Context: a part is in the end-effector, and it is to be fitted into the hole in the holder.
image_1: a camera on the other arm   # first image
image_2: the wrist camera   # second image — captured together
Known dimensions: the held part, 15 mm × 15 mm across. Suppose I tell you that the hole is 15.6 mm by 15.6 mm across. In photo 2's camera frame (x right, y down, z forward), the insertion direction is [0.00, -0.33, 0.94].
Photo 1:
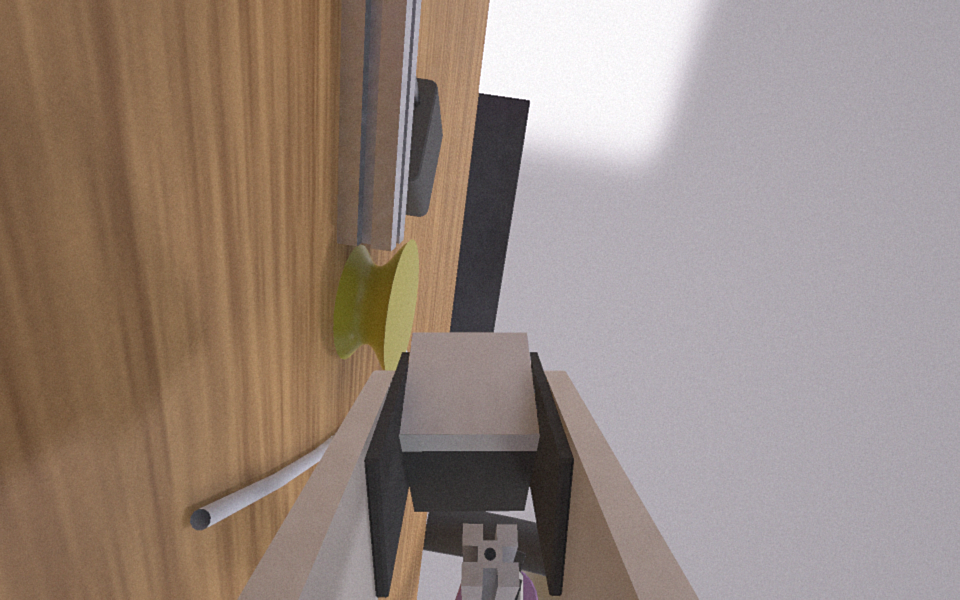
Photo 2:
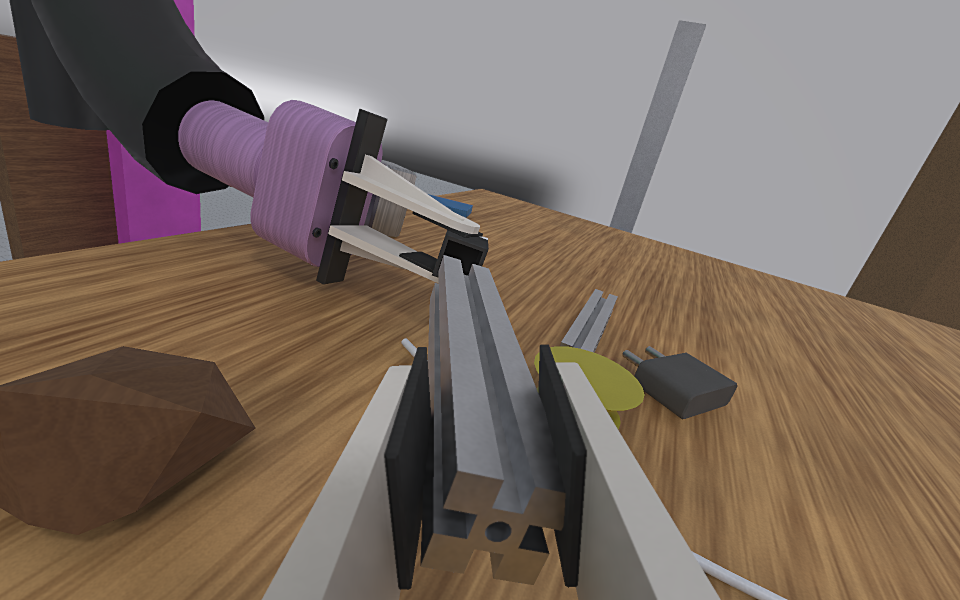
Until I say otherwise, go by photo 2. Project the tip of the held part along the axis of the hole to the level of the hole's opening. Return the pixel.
(464, 250)
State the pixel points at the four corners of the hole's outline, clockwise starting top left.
(448, 239), (483, 251), (470, 284), (436, 273)
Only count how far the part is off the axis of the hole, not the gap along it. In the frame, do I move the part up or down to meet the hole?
down
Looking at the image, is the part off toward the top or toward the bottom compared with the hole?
It's off toward the top of the image.
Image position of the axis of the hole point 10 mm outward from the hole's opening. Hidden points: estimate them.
(458, 268)
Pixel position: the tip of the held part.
(459, 283)
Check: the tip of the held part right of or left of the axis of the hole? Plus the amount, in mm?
Right, 1.9 mm
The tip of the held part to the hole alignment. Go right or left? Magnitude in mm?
Left, 1.9 mm
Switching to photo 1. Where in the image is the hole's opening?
(469, 461)
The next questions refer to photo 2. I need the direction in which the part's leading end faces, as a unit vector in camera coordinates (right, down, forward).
[-0.09, -0.36, 0.93]
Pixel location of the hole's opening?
(459, 262)
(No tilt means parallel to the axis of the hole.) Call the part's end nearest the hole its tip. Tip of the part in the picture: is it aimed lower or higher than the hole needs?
higher
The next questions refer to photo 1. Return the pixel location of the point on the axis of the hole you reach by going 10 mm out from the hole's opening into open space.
(469, 485)
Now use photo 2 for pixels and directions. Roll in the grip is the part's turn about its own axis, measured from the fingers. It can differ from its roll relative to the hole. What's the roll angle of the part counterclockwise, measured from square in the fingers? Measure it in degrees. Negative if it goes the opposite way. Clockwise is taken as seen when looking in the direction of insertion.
-19.9
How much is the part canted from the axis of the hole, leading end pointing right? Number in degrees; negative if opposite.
-5.1
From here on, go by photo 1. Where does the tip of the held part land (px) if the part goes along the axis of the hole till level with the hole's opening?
(498, 461)
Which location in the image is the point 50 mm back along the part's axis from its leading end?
(485, 589)
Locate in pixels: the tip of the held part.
(490, 554)
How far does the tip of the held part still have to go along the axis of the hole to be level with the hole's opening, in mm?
50.2 mm
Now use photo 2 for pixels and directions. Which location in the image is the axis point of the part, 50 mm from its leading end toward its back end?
(470, 354)
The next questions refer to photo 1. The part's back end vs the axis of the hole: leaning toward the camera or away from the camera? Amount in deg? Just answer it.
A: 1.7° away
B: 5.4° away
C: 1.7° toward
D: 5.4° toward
B
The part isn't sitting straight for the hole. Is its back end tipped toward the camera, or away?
Away
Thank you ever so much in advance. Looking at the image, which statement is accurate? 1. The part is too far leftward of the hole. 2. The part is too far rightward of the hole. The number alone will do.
2
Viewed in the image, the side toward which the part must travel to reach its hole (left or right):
Left
